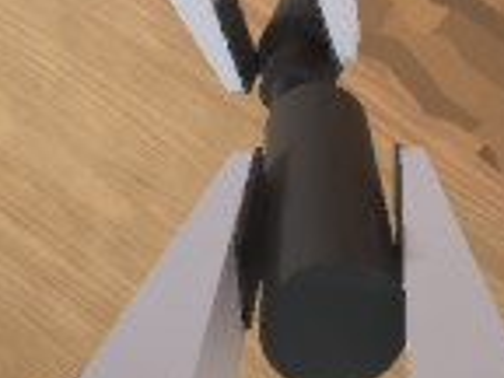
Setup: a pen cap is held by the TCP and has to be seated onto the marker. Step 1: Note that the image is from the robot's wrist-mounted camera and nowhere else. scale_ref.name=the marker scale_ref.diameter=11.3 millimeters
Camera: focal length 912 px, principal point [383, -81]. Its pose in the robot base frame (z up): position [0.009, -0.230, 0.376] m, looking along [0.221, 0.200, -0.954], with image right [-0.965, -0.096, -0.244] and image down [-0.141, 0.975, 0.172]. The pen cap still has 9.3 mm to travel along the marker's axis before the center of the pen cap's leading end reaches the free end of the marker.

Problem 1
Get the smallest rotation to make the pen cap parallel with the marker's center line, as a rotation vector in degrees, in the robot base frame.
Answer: [1, 8, 0]

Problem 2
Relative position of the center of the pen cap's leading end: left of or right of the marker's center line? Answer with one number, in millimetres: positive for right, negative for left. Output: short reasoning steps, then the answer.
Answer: Leading end at [316, 129], marker at [279, 116]
Gap along the axis ≈ 9.3 mm
Pushed straight on, it lands at [322, 105]
Its miss has a component of 38.5 px right
Scale that way ≈ 6.22 px/mm
Offset = 38.5 / 6.22 = 6.2 mm
So: 6.2

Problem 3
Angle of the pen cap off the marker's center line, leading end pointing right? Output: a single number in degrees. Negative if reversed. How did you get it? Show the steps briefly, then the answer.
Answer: Leading end at [316, 129]
30 mm back along its center line: [327, 243]
If it were straight, that would be at [290, 236]
The difference has a component of 37.1 px right
At about 8.42 px/mm, that's 37.1 / 8.42 = 4.4 mm
Its tail end leans asin(4.4 / 30) = 8° that way, so its leading end points left
So: -8

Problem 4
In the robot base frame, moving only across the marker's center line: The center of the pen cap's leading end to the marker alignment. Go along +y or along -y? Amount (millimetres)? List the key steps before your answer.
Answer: Move right ≈ -6.2 mm, along [-0.96, 0.19, -0.21]
Move farther from the camera ≈ 4.0 mm, along [0.19, 0.98, 0.04]
y: -6.2 × 0.19 + 4.0 × 0.98 = 2.7 mm
So: +y, 2.7 mm

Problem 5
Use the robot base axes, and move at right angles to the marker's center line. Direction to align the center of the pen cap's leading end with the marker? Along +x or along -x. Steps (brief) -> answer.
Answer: Move right ≈ -6.2 mm, along [-0.96, 0.19, -0.21]
Move farther from the camera ≈ 4.0 mm, along [0.19, 0.98, 0.04]
x: -6.2 × -0.96 + 4.0 × 0.19 = 6.7 mm
So: +x

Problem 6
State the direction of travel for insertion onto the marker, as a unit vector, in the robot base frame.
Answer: [0.21, 0.00, -0.98]

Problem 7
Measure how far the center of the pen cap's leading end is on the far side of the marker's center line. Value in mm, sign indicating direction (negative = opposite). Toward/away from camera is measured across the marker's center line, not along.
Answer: -4.0

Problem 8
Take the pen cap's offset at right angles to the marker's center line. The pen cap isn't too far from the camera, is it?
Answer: No, it isn't.

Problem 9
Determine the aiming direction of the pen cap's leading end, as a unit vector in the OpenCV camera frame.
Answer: [-0.11, -0.23, 0.97]

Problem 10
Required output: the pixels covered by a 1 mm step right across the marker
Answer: 6.2
